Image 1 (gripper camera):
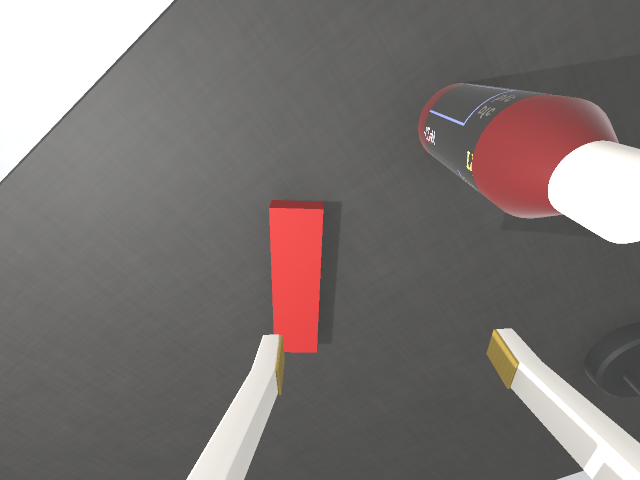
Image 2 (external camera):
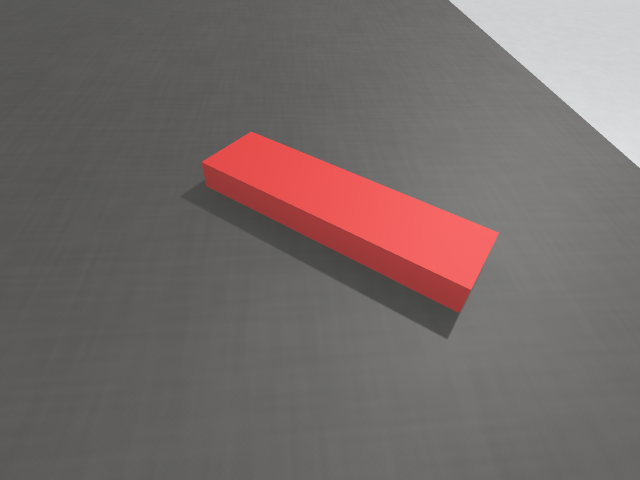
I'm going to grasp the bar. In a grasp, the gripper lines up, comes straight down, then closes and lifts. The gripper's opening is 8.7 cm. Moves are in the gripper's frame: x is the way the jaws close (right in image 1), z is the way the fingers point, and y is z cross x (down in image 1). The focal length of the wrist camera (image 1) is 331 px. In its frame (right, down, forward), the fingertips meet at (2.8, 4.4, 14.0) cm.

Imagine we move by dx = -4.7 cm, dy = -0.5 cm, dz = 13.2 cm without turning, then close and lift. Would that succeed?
Yes.

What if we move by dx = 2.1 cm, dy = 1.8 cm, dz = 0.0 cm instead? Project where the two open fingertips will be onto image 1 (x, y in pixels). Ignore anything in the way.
(333, 374) and (526, 369)

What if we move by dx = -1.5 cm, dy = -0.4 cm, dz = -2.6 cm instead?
(233, 397) and (483, 390)

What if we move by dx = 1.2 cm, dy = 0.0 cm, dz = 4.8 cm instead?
(312, 280) and (470, 276)
